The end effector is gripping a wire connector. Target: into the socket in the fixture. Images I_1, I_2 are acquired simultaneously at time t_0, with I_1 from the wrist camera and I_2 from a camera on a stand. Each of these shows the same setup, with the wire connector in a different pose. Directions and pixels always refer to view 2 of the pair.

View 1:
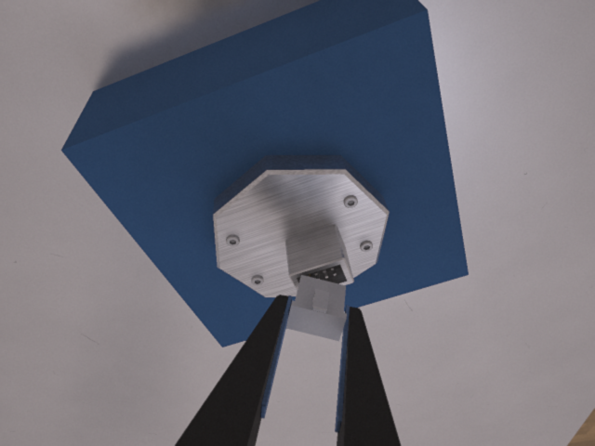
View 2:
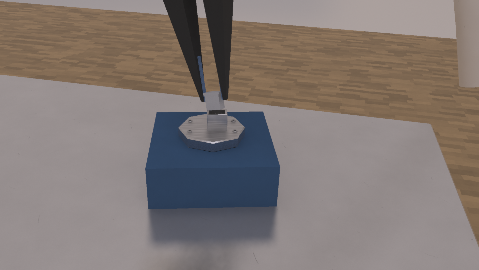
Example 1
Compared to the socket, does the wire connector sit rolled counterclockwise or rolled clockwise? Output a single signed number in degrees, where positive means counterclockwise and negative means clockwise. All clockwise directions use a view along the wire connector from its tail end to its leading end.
-30
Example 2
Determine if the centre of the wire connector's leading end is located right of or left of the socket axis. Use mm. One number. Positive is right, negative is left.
-1.1
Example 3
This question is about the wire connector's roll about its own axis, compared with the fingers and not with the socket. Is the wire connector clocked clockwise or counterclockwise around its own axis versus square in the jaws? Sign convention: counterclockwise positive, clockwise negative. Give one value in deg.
-5
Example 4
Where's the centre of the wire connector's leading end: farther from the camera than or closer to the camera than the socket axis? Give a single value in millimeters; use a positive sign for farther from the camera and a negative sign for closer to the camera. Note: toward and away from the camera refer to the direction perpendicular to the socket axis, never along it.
-1.1

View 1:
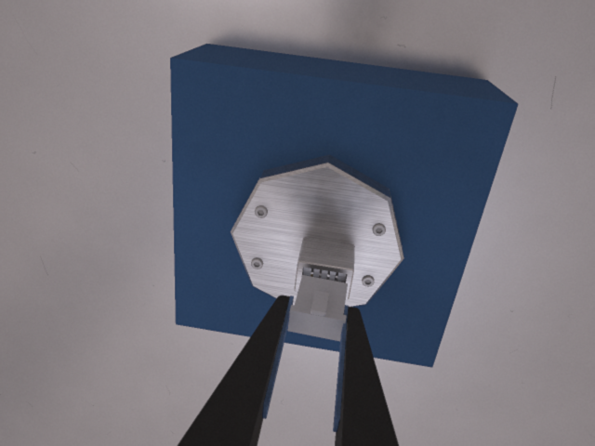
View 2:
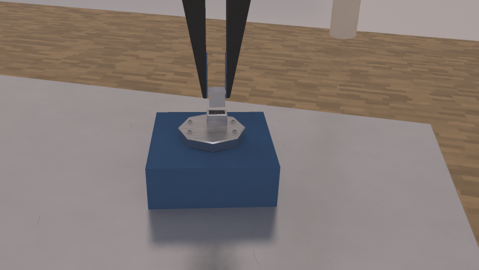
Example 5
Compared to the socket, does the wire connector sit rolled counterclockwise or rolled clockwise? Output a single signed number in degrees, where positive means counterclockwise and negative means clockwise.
0
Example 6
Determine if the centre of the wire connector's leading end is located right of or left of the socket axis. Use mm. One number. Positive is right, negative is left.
0.2
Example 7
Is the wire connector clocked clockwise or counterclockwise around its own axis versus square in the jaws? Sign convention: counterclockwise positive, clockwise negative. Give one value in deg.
0
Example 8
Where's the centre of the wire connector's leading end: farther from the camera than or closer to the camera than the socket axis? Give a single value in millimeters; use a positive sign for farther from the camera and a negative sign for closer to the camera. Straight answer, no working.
1.6

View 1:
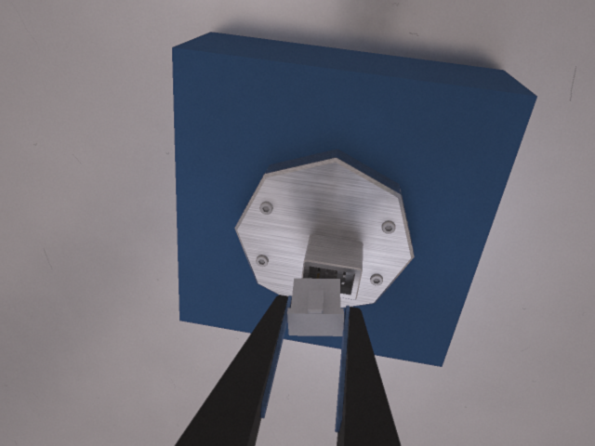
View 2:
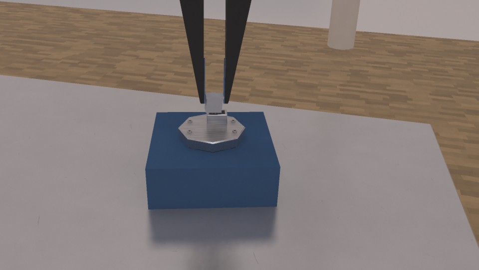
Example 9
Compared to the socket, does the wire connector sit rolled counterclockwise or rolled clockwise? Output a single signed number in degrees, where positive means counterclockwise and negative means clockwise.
8
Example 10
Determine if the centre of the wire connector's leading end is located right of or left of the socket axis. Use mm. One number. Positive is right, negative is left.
-3.4
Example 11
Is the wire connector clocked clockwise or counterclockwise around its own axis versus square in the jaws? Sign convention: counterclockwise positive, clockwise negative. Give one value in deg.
8
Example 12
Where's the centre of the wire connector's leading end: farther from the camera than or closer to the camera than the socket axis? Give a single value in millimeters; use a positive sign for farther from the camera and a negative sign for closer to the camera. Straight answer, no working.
-1.9

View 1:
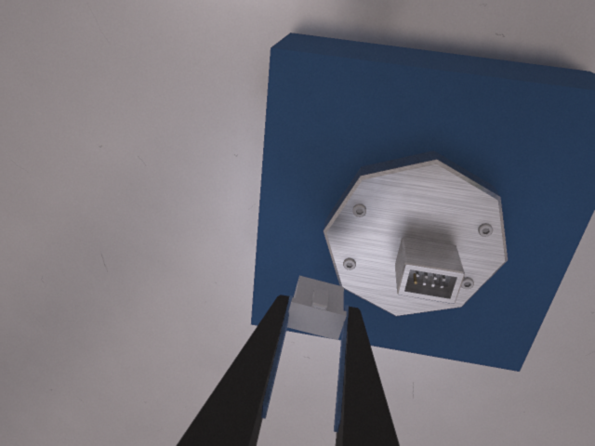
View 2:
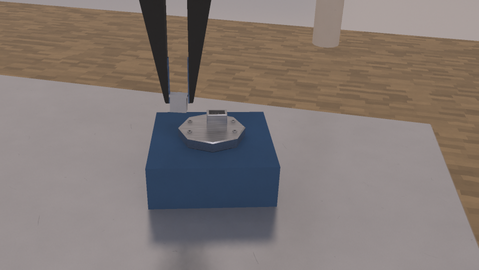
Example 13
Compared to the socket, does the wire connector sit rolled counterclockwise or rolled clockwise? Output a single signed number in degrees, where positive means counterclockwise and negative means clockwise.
-7
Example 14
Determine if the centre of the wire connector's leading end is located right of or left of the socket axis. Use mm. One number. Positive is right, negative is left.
-31.0
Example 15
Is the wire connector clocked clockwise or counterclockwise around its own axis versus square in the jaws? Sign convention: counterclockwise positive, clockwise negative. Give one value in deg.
-7
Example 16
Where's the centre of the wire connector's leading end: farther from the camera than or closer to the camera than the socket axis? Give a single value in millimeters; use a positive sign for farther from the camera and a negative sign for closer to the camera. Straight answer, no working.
-6.0

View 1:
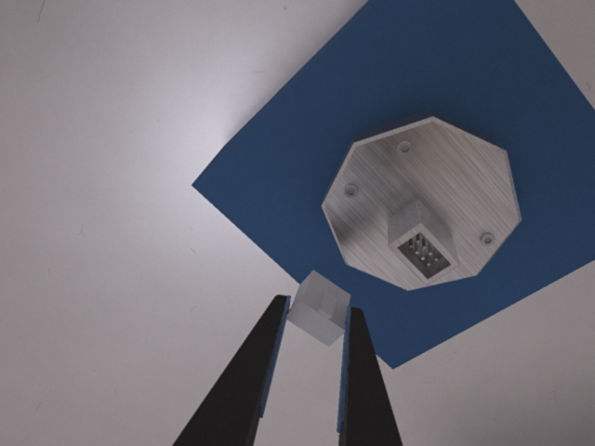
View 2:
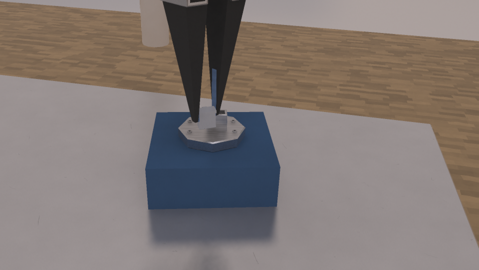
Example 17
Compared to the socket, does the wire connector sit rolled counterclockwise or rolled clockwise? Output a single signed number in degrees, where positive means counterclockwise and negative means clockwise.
12
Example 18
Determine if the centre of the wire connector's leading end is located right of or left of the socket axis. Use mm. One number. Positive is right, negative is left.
-8.2
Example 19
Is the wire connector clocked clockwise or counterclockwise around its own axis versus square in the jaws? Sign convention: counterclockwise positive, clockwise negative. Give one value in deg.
-27
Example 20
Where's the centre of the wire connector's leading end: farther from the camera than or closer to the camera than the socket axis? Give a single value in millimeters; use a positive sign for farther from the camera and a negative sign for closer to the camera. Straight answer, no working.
-28.2

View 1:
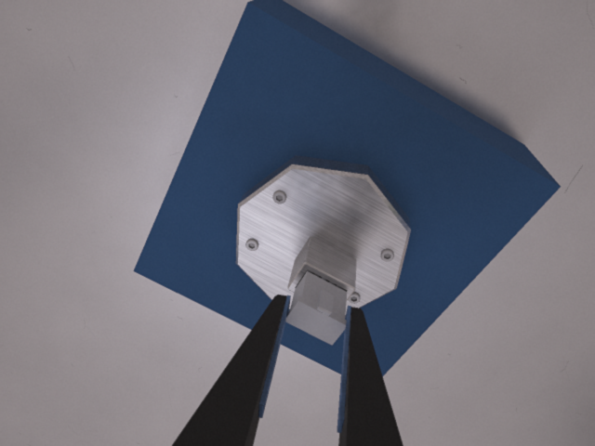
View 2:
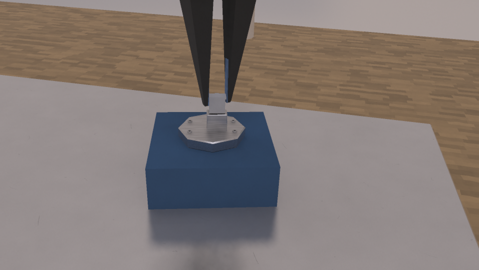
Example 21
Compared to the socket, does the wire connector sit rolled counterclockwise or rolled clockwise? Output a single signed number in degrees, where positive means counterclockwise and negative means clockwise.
0
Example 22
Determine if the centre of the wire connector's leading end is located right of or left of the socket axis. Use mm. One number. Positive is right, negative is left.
0.0
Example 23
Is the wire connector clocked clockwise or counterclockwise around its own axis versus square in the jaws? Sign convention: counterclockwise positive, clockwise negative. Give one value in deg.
-22
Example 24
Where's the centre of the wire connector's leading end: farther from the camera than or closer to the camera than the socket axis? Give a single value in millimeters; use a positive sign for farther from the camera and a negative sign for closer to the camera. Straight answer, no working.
0.0
